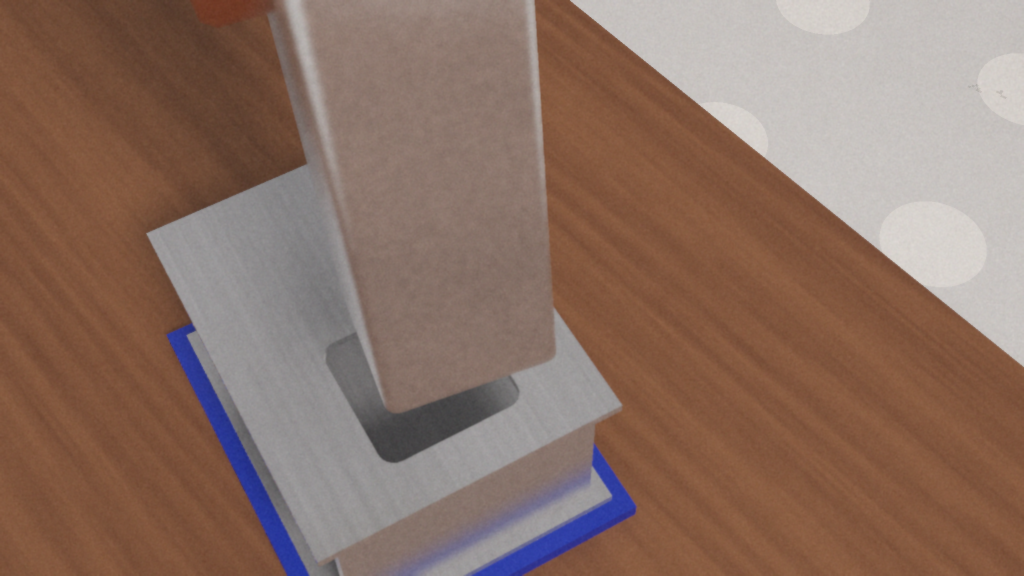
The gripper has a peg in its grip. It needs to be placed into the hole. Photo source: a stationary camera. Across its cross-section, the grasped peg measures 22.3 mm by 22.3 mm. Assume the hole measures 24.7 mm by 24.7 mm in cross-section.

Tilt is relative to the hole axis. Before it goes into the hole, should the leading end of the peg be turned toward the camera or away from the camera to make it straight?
away
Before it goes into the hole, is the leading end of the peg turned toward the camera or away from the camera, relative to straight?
toward
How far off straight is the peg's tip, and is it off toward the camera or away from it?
3°, toward the camera
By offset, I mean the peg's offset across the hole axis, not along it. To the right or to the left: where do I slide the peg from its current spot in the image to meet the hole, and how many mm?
To the left, 5 mm
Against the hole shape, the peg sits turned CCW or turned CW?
CW
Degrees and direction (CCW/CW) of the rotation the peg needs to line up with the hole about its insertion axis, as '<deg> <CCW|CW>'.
9 CCW
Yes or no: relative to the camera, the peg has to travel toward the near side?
No
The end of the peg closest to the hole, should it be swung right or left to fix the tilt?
It should be swung left.
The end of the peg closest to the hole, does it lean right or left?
It leans right.
